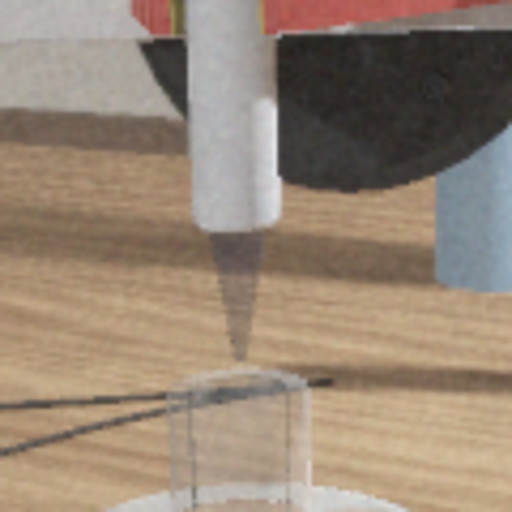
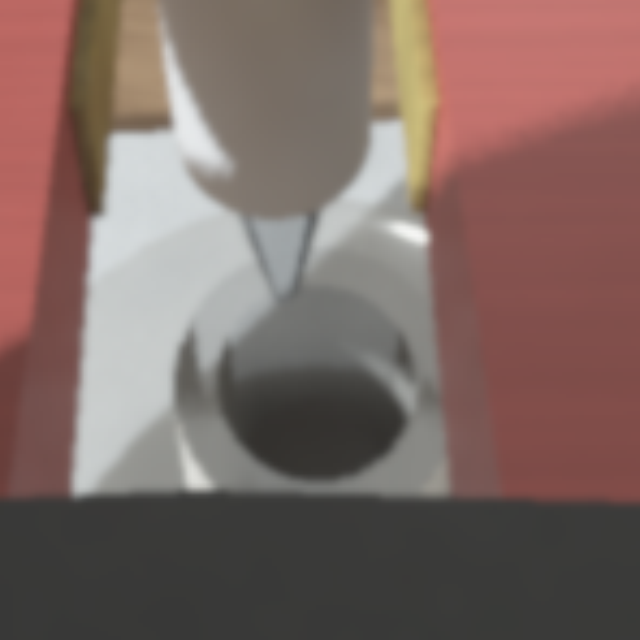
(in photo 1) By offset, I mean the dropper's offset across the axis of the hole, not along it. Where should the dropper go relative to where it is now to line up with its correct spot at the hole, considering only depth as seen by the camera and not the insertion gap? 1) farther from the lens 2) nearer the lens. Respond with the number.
1
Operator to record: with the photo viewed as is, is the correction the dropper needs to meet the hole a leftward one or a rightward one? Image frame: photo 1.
Leftward
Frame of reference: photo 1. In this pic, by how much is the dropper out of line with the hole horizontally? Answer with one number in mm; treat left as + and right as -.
-1 mm
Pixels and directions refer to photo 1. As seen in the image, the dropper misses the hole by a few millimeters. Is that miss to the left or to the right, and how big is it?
To the right, 1 mm
